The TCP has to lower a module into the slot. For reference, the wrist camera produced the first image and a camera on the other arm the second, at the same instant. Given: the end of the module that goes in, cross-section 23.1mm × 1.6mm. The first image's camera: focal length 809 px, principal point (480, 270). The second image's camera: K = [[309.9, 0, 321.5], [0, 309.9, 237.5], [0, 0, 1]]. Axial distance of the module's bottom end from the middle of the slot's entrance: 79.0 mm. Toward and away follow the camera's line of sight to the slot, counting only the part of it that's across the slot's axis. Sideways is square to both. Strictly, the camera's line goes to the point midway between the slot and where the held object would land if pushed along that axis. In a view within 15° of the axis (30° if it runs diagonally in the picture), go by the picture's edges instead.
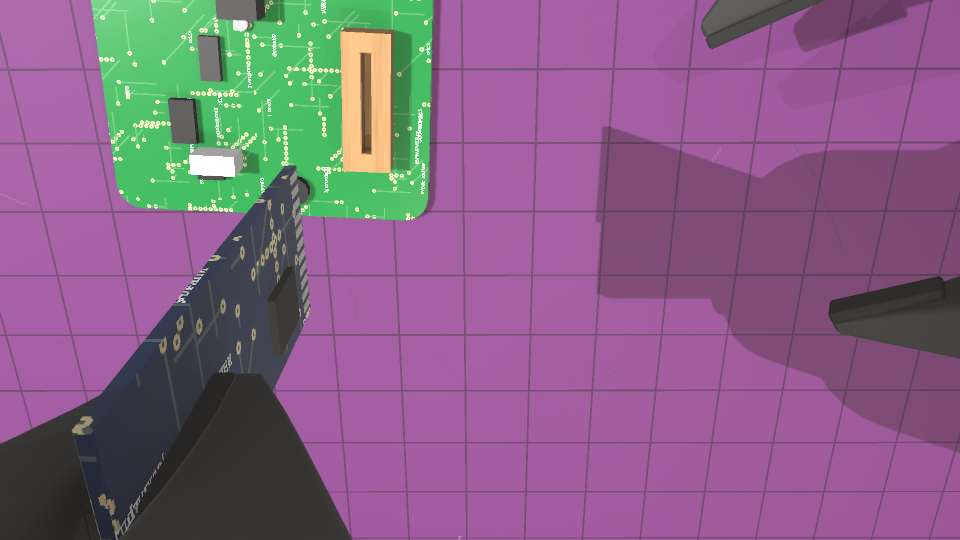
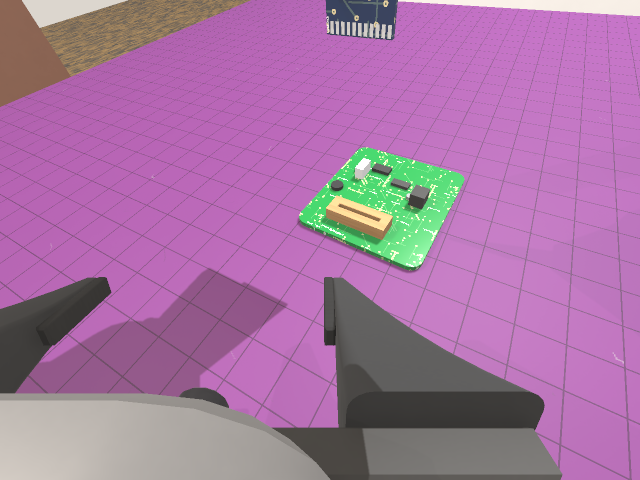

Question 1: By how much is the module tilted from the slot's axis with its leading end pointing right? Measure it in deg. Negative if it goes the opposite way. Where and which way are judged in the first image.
1
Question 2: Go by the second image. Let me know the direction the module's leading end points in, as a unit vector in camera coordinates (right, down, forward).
[0.06, 0.68, 0.73]
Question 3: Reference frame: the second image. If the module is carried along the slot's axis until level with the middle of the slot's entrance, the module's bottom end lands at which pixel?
(354, 210)
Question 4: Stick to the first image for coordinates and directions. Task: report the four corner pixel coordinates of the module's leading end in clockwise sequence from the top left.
(285, 165), (296, 165), (311, 309), (300, 309)
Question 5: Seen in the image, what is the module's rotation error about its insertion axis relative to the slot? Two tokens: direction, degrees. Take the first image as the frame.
anticlockwise 3
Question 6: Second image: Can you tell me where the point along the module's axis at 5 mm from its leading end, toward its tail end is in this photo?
(359, 18)
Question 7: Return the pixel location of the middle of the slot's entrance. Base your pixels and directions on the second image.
(358, 212)
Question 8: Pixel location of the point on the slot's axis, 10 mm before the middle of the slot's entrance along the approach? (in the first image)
(360, 115)
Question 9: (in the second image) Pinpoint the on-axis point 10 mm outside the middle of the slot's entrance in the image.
(359, 197)
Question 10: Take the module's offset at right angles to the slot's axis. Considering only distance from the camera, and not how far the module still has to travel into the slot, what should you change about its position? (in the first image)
Move it closer to the camera
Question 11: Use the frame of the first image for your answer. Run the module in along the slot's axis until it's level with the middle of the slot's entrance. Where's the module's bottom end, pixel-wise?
(366, 113)
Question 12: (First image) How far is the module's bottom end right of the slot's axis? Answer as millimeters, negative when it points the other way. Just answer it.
1.1
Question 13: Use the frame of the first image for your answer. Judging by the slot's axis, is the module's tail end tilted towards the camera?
No
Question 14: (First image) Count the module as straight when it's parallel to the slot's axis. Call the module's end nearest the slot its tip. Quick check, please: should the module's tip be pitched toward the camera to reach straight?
No
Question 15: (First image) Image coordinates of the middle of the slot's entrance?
(366, 104)
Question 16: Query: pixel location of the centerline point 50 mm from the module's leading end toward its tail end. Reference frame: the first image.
(170, 455)
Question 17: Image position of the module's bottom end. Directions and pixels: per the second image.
(359, 36)
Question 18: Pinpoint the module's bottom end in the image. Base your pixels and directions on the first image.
(298, 240)
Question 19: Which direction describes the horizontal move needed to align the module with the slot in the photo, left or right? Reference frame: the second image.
Right
